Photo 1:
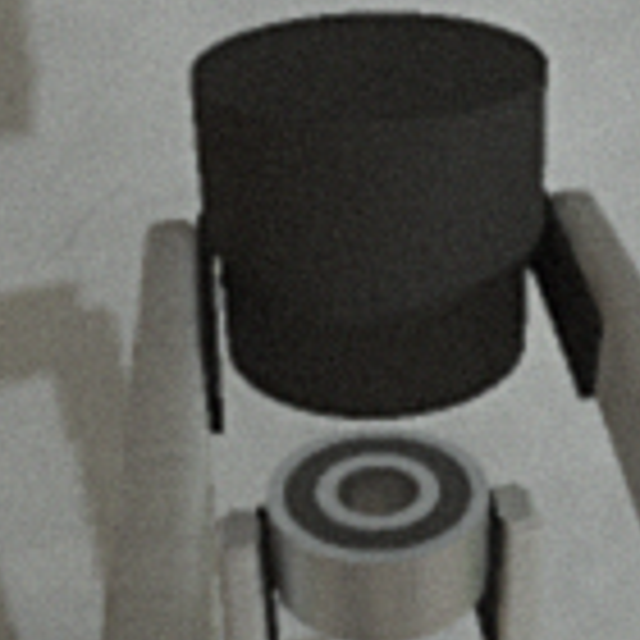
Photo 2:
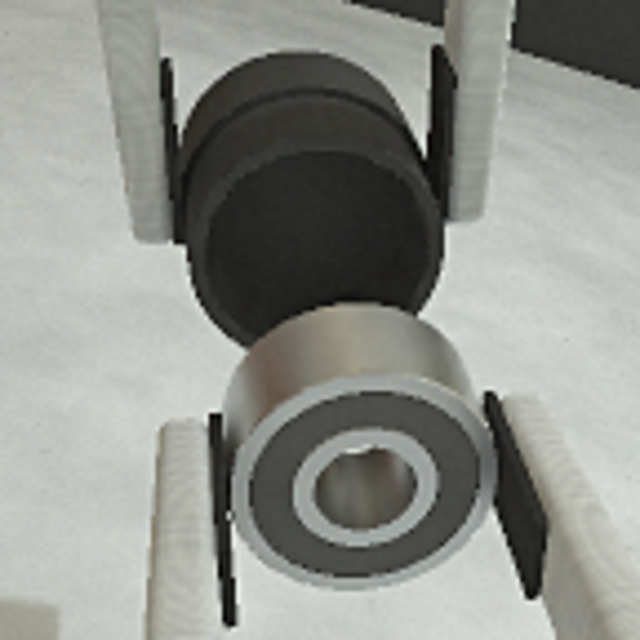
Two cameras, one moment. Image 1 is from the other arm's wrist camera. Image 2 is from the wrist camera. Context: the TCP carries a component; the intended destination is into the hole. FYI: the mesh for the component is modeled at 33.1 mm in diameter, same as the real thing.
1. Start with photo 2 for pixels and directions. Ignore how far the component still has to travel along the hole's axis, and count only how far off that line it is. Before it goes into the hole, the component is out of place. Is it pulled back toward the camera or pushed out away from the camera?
Pushed out

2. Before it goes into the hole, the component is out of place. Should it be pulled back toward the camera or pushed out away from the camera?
Pulled back
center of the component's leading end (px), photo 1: (377, 490)
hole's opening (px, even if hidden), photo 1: (376, 337)
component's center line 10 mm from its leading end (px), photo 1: (378, 541)
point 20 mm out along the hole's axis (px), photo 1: (379, 462)
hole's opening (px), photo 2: (317, 255)
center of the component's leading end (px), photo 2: (348, 414)
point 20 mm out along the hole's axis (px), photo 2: (333, 321)
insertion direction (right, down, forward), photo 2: [-0.10, -0.56, 0.82]
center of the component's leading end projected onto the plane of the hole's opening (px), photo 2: (322, 302)
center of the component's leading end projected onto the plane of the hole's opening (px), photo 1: (372, 307)
